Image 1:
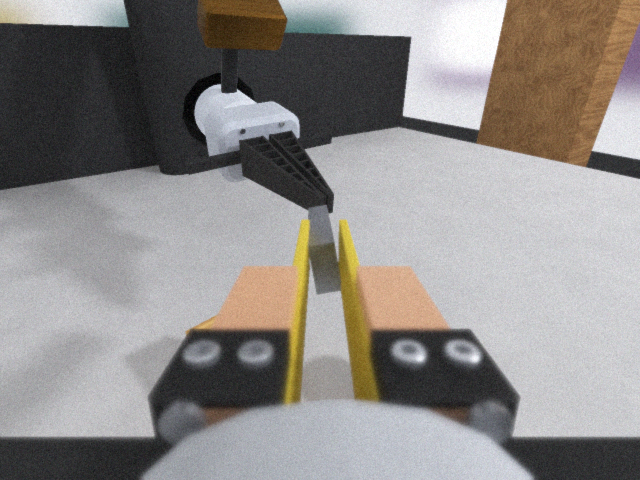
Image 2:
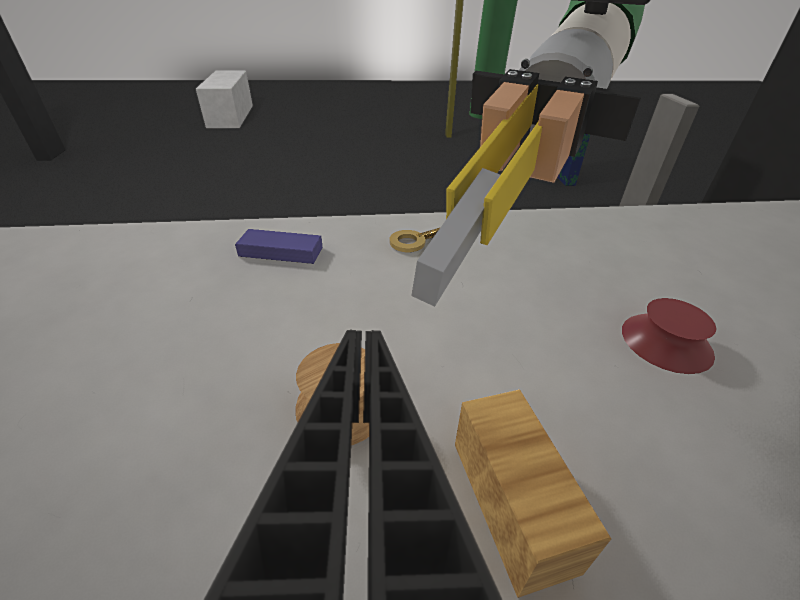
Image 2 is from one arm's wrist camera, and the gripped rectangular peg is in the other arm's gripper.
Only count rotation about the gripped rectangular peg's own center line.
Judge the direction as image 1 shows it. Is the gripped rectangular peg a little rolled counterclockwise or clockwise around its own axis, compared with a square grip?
counterclockwise

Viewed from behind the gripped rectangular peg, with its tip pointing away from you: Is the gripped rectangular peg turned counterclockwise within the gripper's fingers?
yes

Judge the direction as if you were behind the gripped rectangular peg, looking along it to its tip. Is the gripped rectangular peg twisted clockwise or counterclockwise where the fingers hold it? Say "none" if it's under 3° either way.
counterclockwise

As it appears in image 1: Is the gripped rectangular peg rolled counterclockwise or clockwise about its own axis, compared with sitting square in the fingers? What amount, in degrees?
10° counterclockwise
